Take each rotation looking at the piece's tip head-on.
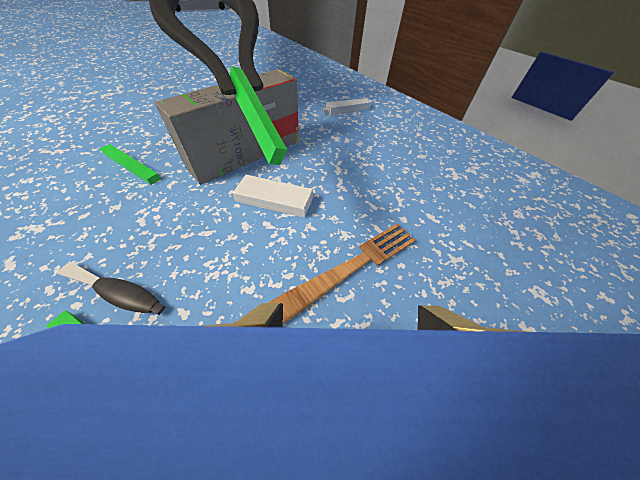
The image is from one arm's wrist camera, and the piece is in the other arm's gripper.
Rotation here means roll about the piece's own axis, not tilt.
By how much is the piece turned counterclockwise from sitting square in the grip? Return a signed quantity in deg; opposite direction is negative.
-25
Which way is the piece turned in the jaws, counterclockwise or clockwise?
clockwise
